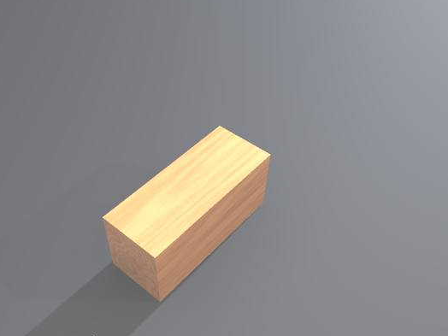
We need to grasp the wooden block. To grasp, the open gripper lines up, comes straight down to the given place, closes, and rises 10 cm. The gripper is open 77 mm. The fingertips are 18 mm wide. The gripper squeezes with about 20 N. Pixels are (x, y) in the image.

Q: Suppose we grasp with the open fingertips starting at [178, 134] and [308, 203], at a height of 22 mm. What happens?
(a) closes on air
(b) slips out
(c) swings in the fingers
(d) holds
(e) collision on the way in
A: d
